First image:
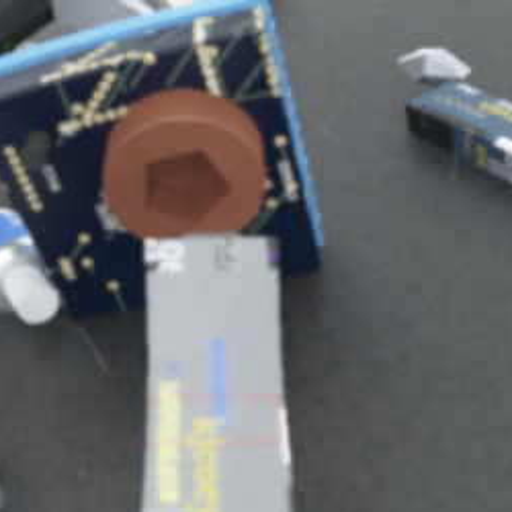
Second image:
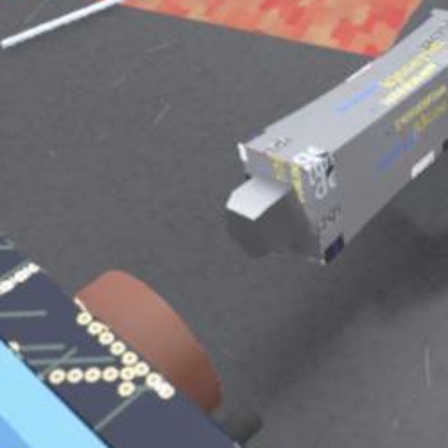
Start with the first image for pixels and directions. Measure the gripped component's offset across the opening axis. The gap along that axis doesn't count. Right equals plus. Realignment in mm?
-5.1 mm
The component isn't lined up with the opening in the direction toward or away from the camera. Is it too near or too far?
Too near
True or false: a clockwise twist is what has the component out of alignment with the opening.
True
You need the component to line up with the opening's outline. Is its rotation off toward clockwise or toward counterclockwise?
It's off toward clockwise.
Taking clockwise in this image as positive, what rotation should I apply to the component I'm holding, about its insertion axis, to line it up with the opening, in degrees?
-13.3°
